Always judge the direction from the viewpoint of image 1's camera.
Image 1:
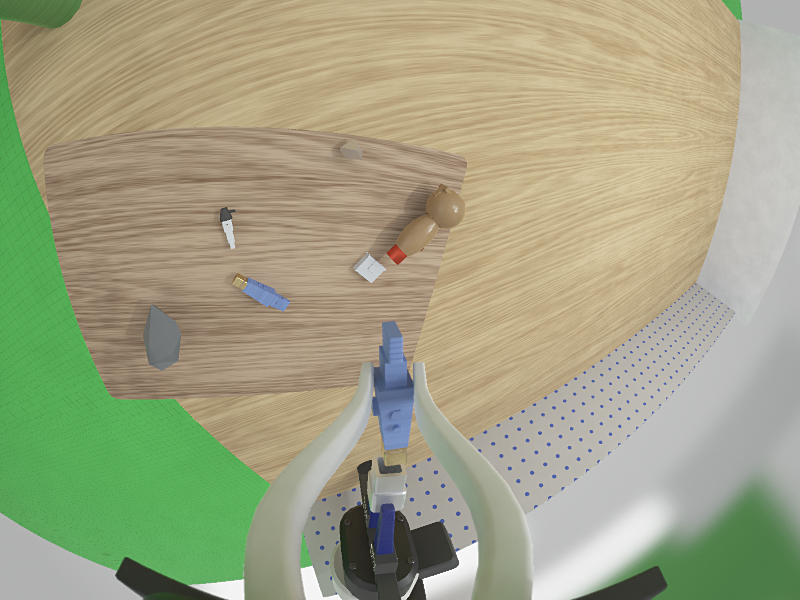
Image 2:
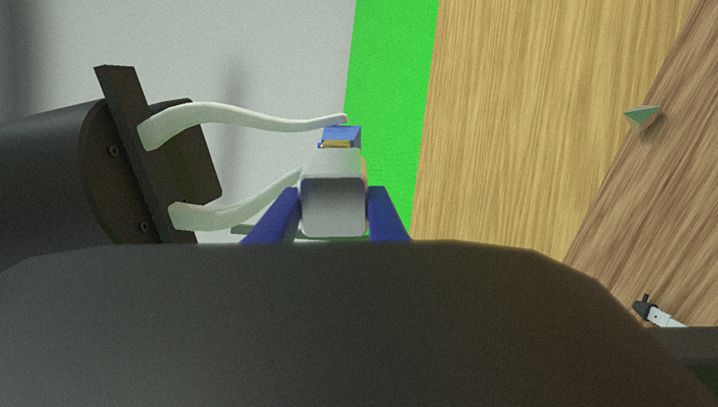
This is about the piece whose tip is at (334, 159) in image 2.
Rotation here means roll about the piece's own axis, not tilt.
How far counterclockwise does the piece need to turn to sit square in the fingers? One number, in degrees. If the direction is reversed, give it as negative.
-12.4
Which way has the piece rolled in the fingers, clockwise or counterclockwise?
Counterclockwise
